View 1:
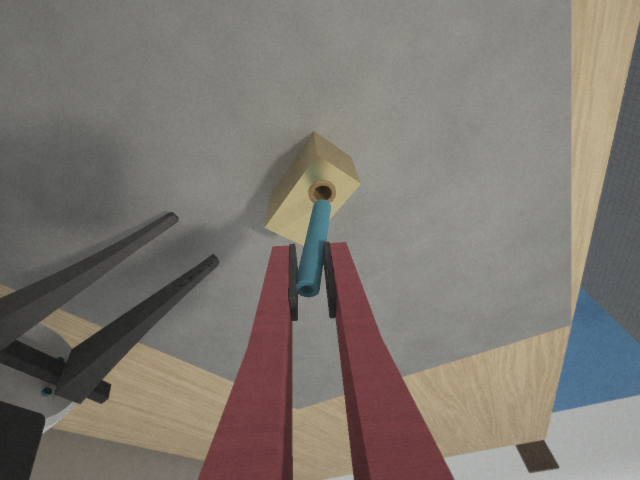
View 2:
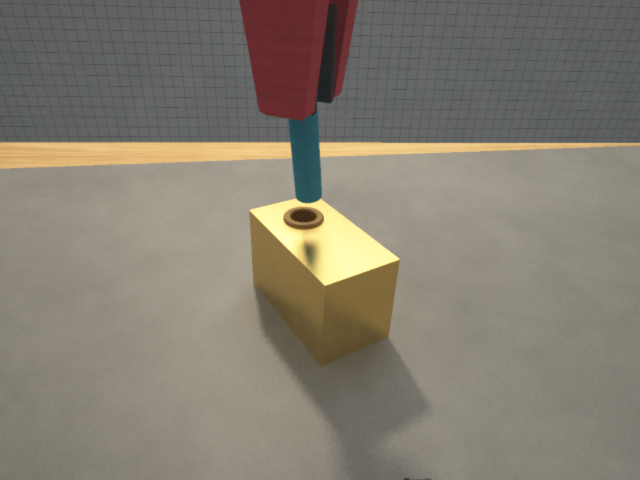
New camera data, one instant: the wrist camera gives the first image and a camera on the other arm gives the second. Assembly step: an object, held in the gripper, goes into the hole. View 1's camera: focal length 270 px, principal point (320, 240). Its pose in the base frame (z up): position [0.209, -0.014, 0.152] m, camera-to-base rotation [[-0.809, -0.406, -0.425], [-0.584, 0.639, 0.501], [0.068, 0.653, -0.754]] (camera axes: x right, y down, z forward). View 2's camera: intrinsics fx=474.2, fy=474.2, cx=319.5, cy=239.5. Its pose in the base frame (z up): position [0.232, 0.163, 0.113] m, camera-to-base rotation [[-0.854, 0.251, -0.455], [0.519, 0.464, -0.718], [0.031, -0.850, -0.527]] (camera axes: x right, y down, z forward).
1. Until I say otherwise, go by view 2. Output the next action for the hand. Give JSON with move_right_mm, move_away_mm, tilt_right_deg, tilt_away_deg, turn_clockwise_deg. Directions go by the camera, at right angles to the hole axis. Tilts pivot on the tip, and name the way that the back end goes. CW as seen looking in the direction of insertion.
{"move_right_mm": -1.7, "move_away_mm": 1.6, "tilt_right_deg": 5, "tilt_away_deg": 9, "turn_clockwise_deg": 0}
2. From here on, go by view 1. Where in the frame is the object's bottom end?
(322, 207)
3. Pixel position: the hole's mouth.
(322, 194)
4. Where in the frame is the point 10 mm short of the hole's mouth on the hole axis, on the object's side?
(324, 205)
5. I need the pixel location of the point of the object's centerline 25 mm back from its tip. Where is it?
(315, 240)
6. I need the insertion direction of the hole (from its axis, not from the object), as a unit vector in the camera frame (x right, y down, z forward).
[-0.07, -0.65, 0.75]
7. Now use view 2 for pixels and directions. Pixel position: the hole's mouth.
(303, 215)
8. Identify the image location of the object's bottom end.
(308, 195)
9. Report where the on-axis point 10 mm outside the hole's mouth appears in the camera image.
(304, 189)
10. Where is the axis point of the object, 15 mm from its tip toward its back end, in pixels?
(305, 156)
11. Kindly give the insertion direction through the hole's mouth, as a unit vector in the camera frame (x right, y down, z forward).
[-0.03, 0.85, 0.53]
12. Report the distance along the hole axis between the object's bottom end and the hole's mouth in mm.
8.5 mm
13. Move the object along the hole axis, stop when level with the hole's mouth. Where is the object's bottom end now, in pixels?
(308, 217)
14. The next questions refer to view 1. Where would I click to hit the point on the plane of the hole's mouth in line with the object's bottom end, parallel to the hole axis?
(320, 197)
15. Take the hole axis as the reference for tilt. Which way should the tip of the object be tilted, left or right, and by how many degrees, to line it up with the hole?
Left, 10 degrees
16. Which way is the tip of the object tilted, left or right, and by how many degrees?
Right, 10 degrees
